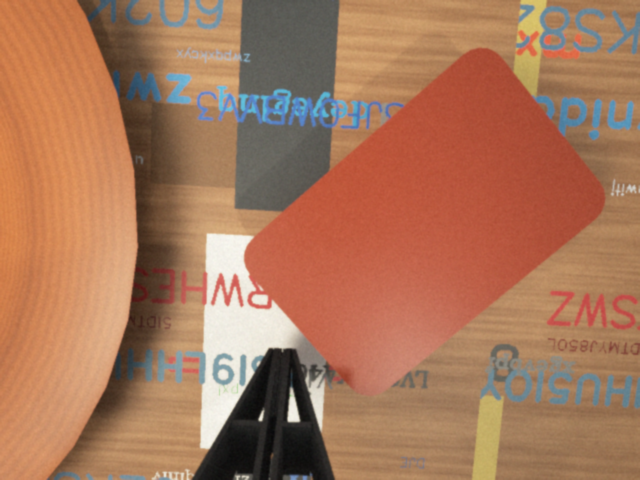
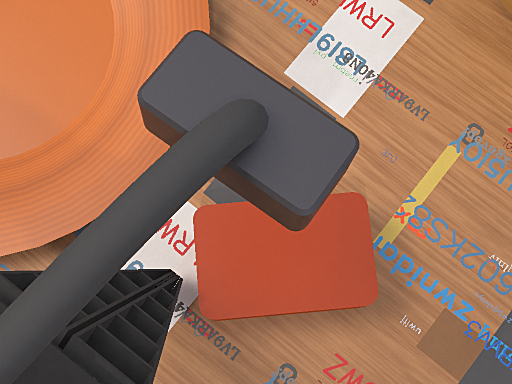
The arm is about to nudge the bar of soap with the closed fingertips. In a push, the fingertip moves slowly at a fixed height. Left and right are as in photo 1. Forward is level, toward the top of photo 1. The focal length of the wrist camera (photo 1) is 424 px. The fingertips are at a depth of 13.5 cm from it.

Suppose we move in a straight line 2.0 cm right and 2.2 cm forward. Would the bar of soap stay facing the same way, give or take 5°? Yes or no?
Yes
